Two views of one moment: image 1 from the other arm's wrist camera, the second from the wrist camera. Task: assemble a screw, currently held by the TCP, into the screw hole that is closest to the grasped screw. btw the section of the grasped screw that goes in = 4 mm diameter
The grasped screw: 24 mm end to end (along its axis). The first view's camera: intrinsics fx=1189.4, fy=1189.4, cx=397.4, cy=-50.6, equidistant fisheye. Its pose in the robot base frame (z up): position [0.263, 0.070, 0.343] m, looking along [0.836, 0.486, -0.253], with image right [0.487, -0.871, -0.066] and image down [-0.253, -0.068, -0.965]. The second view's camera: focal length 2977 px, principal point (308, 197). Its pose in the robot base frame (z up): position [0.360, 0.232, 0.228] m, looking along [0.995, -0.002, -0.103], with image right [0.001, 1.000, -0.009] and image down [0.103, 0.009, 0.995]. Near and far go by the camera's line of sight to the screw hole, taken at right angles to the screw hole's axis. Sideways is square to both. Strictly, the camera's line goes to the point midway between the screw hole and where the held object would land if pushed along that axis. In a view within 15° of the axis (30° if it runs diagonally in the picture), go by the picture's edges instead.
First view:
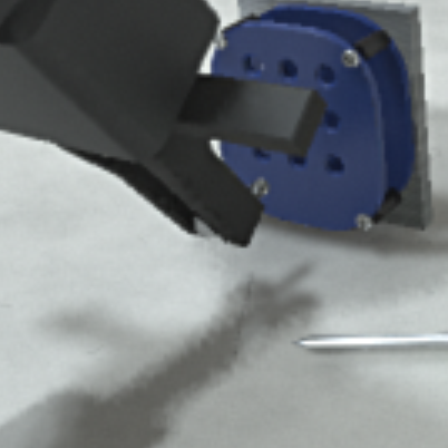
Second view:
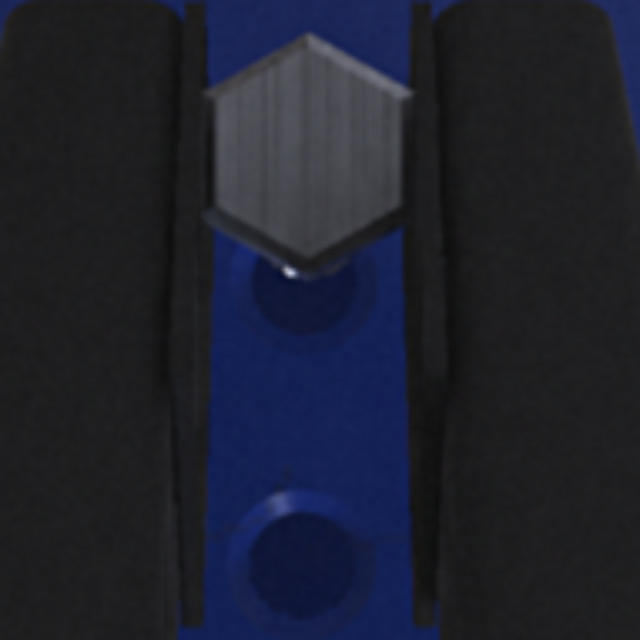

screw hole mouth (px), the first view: (296, 159)
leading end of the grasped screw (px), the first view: (263, 185)
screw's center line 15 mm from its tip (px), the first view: (226, 211)
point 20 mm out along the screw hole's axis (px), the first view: (250, 191)
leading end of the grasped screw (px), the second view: (308, 226)
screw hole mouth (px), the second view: (304, 280)
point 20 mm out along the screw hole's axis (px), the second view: (303, 238)
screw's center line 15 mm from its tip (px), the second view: (308, 183)
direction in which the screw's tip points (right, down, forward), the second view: [0.00, 0.10, 0.99]
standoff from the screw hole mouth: 14.6 mm
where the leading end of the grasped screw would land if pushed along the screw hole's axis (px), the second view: (308, 258)
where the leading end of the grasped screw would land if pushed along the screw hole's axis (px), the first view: (296, 162)
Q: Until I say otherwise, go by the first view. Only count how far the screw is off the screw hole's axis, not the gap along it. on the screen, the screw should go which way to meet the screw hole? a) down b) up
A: b
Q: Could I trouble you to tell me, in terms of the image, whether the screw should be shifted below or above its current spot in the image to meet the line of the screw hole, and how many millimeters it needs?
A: Above, 0.6 mm
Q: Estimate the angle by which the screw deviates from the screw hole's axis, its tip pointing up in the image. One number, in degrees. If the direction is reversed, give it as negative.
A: 0.0
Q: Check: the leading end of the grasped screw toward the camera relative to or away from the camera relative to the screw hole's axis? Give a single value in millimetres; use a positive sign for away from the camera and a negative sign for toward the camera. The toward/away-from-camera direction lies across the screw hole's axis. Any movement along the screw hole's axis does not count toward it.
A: 0.7
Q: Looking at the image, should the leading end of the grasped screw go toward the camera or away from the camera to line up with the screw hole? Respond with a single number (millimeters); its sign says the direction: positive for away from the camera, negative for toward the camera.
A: -0.7
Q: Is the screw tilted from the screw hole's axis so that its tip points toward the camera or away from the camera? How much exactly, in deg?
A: 0.0 deg
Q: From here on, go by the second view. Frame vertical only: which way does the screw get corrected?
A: Toward the bottom
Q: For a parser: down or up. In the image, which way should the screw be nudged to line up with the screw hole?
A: down
